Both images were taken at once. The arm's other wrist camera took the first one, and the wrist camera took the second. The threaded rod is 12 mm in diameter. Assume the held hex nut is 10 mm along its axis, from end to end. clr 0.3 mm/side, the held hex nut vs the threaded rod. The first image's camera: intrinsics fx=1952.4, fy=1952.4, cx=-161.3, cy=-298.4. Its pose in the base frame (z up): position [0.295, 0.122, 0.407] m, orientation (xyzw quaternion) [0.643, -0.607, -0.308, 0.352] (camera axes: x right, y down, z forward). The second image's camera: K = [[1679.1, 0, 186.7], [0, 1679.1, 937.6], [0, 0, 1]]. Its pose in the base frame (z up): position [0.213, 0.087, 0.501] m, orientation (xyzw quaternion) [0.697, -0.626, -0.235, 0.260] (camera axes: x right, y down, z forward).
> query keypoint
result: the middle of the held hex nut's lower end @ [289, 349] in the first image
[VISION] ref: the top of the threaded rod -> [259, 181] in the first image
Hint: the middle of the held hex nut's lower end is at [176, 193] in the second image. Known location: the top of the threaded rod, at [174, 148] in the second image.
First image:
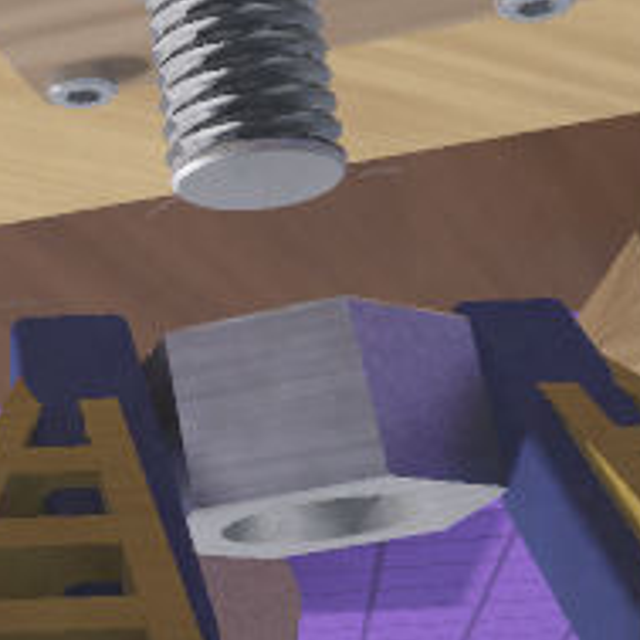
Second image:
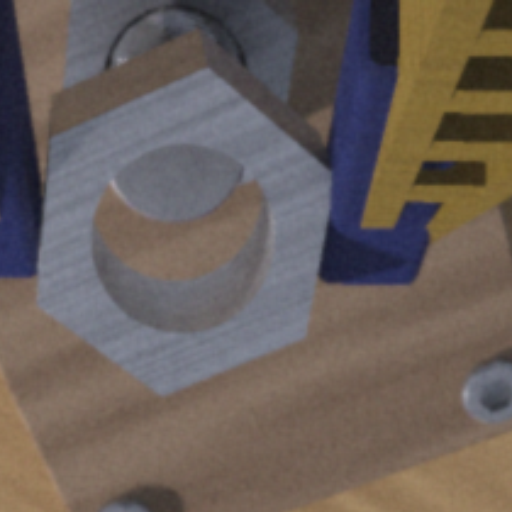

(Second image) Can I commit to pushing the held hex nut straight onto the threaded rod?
Not yet. Swing the held hex nut's back end 3° to the left, pivoting on its leading end. Then guide it straight on.
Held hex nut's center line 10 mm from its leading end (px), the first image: [325, 517]
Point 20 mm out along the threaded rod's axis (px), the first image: [310, 501]
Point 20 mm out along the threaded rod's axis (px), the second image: [172, 236]
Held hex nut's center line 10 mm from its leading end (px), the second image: [183, 241]
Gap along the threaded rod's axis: 11.0 mm
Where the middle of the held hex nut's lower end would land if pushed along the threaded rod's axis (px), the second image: [177, 148]
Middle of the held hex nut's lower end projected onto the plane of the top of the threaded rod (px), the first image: [262, 181]
